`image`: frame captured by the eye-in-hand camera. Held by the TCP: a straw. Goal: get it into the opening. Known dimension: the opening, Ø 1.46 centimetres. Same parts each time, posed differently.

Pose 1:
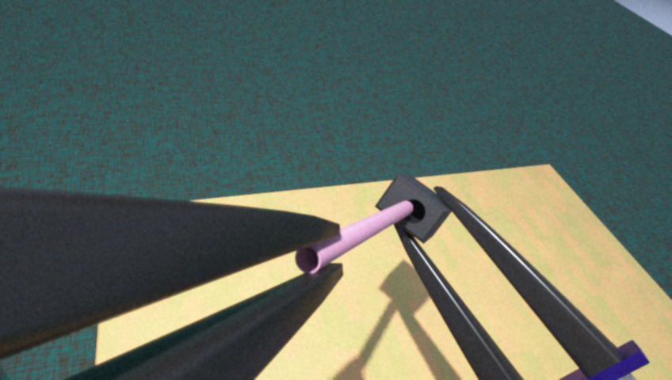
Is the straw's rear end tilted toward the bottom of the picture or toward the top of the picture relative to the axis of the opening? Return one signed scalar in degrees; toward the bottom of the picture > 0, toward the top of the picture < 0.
3.1
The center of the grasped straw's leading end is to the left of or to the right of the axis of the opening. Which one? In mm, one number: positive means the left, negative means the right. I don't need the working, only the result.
4.3
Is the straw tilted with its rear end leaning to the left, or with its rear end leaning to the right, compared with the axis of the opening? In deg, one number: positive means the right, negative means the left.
-0.4
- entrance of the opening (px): (413, 211)

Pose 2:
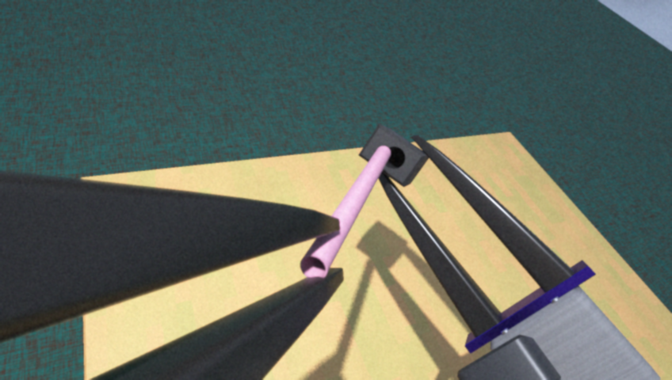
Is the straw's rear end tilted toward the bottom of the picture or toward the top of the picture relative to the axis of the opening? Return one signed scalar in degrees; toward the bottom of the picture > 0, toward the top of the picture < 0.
16.1
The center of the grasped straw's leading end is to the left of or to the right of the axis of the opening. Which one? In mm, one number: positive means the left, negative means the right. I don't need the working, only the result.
2.3
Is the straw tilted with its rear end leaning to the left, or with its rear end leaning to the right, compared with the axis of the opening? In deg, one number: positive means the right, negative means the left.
1.3
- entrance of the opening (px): (394, 157)

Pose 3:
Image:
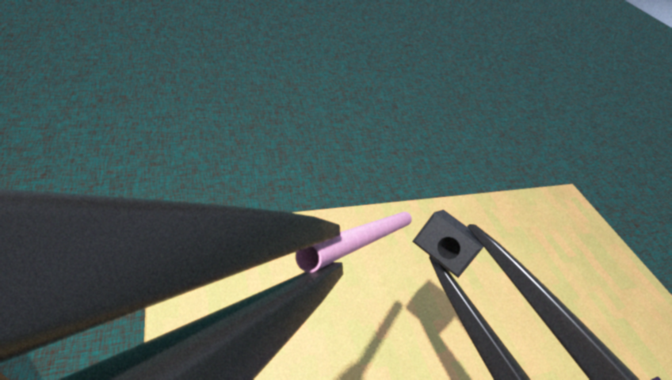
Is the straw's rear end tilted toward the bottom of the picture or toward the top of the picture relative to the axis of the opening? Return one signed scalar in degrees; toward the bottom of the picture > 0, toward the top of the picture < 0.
1.0
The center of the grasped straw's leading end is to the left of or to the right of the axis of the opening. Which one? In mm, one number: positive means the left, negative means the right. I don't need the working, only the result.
21.3
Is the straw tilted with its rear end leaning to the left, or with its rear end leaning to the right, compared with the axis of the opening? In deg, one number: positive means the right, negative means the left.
2.2
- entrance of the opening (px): (448, 247)
